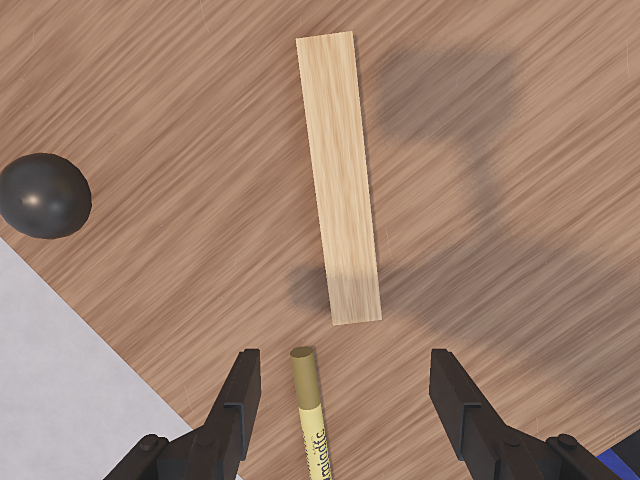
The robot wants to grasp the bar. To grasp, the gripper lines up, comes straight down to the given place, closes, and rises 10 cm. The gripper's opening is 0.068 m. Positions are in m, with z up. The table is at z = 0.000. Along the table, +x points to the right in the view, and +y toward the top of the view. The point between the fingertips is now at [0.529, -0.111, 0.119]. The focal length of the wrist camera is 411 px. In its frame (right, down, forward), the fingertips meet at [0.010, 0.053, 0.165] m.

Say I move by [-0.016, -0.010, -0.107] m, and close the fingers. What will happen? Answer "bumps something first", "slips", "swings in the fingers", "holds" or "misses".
bumps something first

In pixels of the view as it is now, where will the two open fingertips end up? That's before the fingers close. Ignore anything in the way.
[260, 301] and [362, 301]

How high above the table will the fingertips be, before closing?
0.013 m

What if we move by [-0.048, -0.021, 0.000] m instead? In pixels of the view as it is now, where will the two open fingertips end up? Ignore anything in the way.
[145, 417] and [309, 417]

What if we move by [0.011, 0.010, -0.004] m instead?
[288, 345] and [455, 345]
